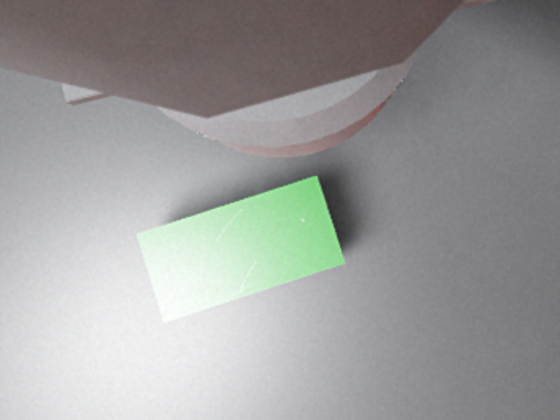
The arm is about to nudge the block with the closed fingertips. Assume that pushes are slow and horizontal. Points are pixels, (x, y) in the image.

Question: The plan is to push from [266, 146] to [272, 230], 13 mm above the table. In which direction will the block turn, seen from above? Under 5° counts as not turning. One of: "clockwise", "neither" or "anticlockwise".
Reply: clockwise

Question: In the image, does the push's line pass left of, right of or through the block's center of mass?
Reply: Right of it

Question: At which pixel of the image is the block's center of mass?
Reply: [246, 244]

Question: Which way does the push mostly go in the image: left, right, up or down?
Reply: down
